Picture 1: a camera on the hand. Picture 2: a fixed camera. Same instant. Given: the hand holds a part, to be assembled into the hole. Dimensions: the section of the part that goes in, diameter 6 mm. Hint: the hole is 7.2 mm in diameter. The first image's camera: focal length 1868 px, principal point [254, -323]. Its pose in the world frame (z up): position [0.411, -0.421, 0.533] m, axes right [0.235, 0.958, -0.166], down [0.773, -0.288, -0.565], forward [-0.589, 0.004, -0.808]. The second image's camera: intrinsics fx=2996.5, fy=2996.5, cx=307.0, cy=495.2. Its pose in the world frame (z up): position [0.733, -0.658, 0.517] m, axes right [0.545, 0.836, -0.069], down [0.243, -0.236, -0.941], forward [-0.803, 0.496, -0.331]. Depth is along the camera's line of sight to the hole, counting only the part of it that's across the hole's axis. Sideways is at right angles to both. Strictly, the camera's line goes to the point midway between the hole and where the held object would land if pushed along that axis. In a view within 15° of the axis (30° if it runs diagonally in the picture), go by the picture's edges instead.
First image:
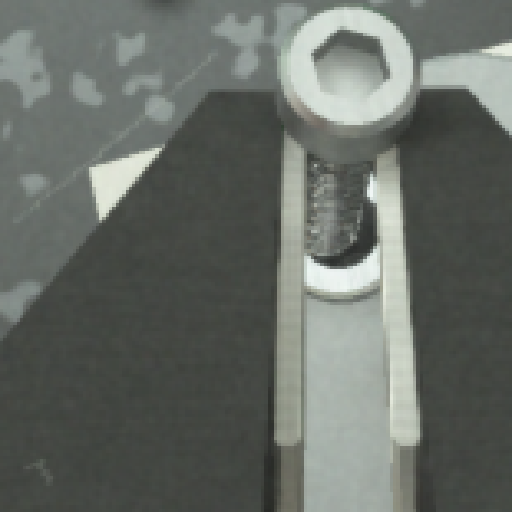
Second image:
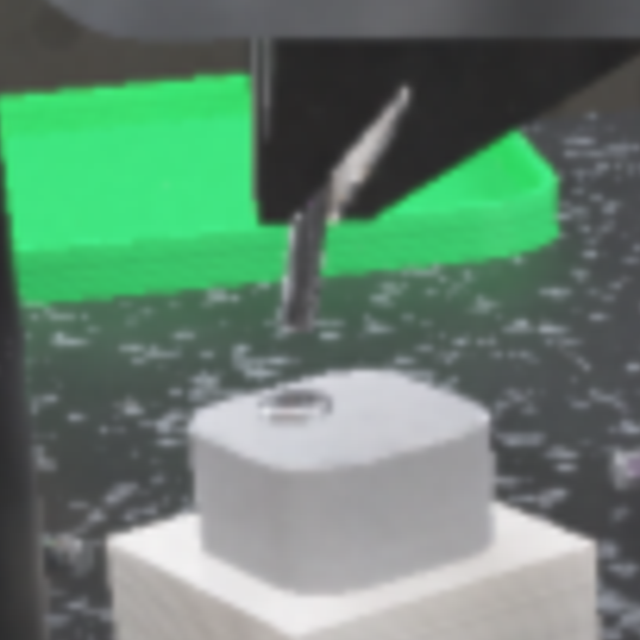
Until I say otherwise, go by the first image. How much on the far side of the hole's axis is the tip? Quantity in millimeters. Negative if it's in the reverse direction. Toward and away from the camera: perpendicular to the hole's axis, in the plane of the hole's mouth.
-3

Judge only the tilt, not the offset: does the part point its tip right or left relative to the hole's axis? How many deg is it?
10° left

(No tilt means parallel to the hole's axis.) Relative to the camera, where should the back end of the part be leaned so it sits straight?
Away from the camera

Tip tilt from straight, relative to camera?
5° away from the camera.
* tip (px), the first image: [322, 220]
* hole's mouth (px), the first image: [339, 227]
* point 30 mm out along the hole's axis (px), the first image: [285, 92]
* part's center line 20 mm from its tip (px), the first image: [339, 128]
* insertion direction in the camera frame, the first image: [0.17, 0.56, 0.81]
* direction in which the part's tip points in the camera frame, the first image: [-0.03, 0.56, 0.82]
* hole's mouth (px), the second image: [293, 399]
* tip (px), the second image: [296, 327]
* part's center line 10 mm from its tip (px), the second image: [304, 263]
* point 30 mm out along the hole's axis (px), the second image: [279, 211]
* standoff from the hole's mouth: 12 mm
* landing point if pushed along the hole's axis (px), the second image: [302, 405]
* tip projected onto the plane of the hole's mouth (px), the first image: [342, 269]

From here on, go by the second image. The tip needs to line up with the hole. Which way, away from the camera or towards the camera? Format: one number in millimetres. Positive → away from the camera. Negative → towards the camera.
3

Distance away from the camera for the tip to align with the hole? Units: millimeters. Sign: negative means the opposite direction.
3
